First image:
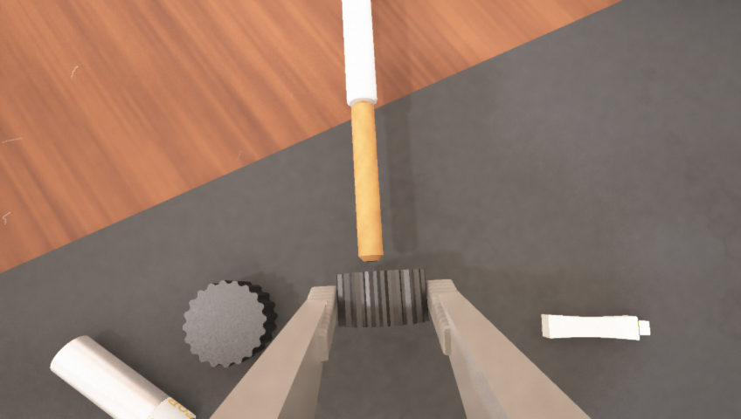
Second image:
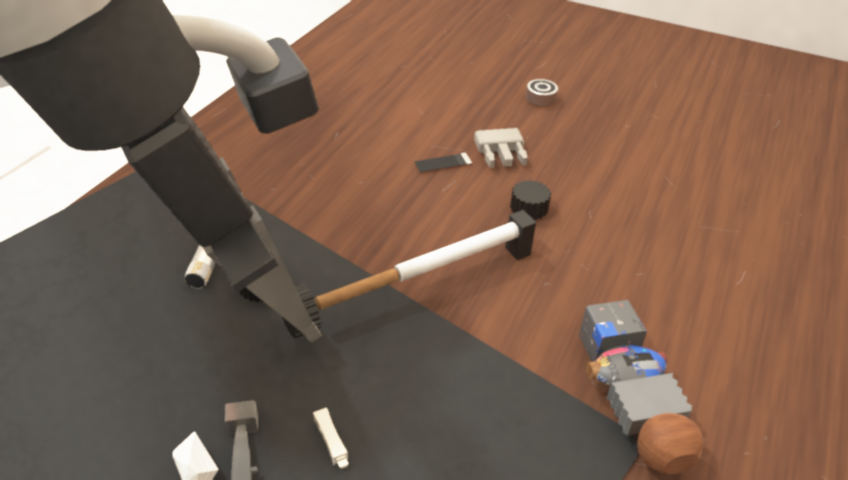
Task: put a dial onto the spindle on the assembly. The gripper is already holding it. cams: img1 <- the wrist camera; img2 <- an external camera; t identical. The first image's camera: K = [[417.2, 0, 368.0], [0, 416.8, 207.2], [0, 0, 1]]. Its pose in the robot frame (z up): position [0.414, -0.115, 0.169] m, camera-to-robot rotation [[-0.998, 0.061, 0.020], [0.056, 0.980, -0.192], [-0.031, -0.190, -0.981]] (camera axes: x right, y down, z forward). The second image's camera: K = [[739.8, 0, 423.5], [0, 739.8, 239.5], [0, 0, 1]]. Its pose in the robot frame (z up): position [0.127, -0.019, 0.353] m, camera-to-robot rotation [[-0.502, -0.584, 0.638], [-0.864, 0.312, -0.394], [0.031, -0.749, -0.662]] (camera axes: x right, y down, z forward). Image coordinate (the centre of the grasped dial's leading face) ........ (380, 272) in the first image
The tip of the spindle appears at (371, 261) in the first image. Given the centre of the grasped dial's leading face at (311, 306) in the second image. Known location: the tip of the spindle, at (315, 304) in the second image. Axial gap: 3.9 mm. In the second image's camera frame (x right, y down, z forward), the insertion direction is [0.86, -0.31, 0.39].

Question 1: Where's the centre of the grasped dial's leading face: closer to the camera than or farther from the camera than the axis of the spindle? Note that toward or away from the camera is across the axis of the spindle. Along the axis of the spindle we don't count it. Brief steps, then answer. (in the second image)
The second image: leading end at (311, 306), spindle at (315, 304)
The first image: leading end at (380, 272), spindle at (371, 261)
Let g be the gap along the axis, d the offset away from the second image's camera, and s the offset downward in the second image
s ≈ 0.0 mm
In the second image it looks 2.8 mm out along the axis: 0.97 g + 0.24 d = 2.8
In the first image it looks 2.6 mm across the axis (right is positive): -0.65 d + 0.76 s = 2.6
Solving: g = 3.9 mm, d = -4.0 mm
=> Closer

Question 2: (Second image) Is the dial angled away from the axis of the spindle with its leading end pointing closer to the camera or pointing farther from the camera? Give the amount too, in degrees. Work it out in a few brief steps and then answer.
If it were straight, the dial would be seen about 77° from end-on
It's seen about 77° from end-on
Its tail end leans 77 - 77 = 0°
=> 0°

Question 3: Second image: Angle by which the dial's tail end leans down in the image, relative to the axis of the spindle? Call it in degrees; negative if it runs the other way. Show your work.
Leading end at (311, 306)
10 mm back along its center line: (295, 312)
If it were straight, that would be at (295, 312)
The difference has a component of 0.0 px down in the image
At about 1.72 px/mm, that's 0.0 / 1.72 = 0.0 mm
Its tail end leans asin(0.0 / 10) = 0° that way
=> 0

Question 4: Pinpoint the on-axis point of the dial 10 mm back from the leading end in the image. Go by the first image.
(382, 304)

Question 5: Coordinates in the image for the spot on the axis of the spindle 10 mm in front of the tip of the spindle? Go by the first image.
(372, 292)

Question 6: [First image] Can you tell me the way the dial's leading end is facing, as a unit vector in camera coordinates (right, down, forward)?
[-0.06, -0.98, 0.19]

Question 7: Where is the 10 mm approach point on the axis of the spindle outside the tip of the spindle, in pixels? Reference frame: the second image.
(299, 310)

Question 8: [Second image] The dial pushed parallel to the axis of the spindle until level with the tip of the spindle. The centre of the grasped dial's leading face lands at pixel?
(317, 303)

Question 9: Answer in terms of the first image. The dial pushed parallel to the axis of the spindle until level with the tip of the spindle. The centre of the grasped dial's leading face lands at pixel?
(379, 260)
